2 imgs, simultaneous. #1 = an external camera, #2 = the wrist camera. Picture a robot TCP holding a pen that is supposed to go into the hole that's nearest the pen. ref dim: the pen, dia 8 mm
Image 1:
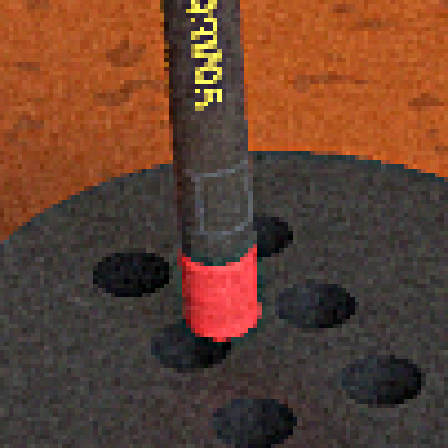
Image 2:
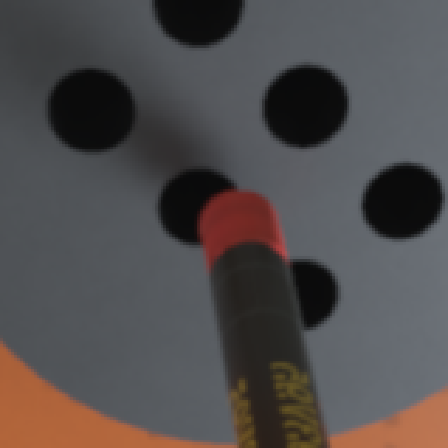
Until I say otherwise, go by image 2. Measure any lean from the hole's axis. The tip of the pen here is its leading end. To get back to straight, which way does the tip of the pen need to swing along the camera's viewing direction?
Away from the camera

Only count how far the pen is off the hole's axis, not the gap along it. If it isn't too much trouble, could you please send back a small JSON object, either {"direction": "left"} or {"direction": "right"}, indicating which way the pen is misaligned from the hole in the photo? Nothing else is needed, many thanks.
{"direction": "right"}

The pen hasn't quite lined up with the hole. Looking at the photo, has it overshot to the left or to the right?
It has overshot to the right.
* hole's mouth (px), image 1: (190, 345)
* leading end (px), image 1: (222, 321)
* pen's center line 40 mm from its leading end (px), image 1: (201, 15)
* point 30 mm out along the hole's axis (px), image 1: (178, 113)
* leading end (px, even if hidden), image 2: (237, 219)
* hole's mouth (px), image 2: (199, 207)
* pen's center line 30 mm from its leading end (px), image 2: (272, 390)
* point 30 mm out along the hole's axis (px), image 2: (227, 357)
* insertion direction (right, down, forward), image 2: [-0.14, -0.63, 0.76]
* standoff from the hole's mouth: 3.7 mm
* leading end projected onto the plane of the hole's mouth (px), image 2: (234, 203)
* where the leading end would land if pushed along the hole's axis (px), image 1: (223, 349)
